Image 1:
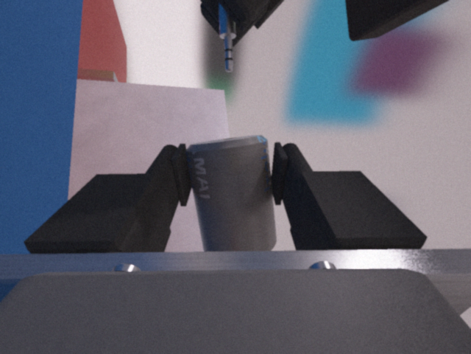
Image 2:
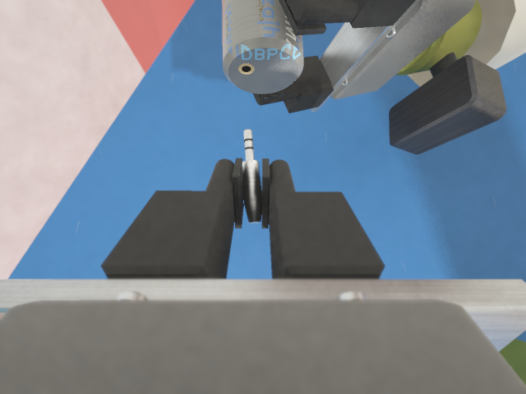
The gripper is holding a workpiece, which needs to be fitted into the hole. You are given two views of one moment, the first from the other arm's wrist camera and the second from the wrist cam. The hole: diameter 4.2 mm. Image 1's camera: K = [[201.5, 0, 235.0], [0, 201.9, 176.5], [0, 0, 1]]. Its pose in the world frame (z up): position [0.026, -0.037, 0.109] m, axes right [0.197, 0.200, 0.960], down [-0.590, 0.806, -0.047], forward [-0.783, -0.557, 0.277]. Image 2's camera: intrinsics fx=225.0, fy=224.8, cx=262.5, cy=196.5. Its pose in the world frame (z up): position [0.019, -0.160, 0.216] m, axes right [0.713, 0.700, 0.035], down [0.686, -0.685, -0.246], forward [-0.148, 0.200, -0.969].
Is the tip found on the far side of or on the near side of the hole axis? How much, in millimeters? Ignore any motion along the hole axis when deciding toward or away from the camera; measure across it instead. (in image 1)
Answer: 1.0 mm to the far side

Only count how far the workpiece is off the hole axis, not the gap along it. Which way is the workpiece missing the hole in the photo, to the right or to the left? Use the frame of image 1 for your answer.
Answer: It's missing it to the right.

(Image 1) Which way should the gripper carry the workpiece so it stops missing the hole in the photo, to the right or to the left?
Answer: It should carry it to the left.
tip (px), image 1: (229, 71)
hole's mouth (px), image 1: (229, 138)
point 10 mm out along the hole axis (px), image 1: (226, 117)
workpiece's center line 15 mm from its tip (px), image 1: (227, 33)
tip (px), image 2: (247, 130)
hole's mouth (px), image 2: (246, 69)
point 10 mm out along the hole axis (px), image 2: (246, 90)
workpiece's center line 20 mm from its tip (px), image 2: (251, 177)
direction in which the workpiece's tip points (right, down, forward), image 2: [-0.08, -0.98, 0.18]
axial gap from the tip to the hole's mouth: 29.7 mm
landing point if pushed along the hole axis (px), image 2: (246, 62)
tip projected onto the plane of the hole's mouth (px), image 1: (237, 137)

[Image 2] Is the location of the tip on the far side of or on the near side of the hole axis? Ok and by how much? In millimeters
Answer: 4.0 mm to the near side

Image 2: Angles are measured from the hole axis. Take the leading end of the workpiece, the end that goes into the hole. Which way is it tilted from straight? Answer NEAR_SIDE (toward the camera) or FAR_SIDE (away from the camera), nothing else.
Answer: FAR_SIDE

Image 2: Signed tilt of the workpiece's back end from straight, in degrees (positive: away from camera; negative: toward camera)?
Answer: -4.5°
